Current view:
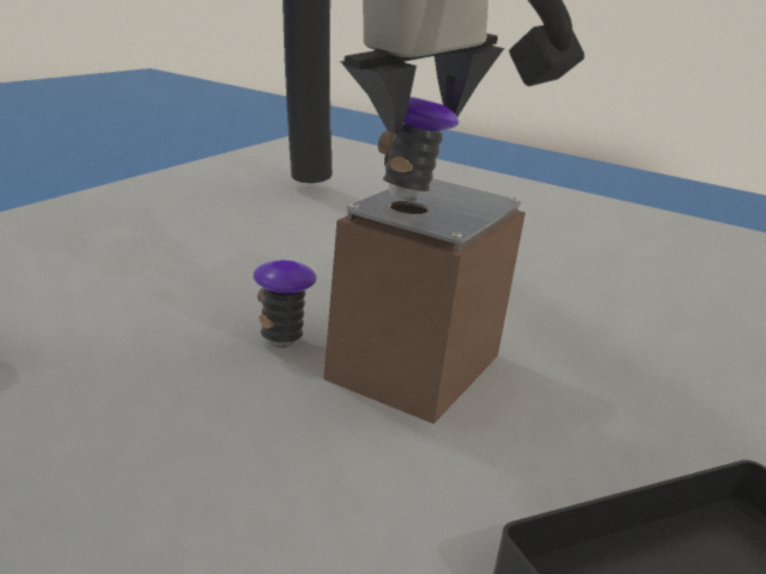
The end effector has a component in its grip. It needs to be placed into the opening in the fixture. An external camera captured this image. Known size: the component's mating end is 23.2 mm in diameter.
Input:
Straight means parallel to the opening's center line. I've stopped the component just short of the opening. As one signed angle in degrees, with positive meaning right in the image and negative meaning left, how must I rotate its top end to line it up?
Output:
-7°

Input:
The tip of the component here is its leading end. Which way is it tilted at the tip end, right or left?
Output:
left

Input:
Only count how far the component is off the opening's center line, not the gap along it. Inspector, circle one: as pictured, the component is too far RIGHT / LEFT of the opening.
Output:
Left

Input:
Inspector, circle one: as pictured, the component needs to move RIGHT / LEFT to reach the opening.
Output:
Right

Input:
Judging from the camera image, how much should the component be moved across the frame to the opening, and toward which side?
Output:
5 mm toward the right

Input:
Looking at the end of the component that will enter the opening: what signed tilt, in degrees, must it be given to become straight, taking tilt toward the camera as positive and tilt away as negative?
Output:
-8°
